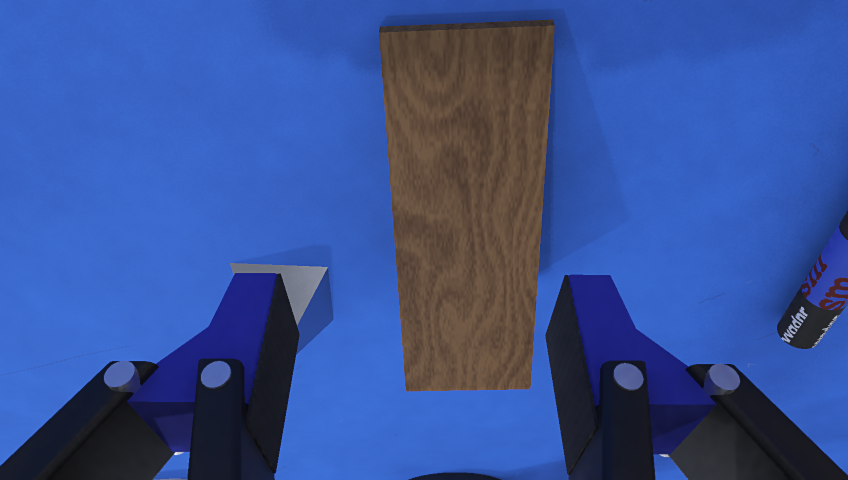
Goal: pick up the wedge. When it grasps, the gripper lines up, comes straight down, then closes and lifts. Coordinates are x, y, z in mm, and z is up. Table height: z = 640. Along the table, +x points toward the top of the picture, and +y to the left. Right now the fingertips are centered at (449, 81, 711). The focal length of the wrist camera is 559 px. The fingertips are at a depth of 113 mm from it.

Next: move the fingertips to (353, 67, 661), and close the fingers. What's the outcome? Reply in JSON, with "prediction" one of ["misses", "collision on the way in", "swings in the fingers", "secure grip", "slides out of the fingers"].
{"prediction": "secure grip"}

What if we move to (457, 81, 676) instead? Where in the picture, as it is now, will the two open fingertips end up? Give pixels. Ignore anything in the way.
(309, 159) and (536, 160)

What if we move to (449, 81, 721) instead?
(283, 345) and (561, 347)
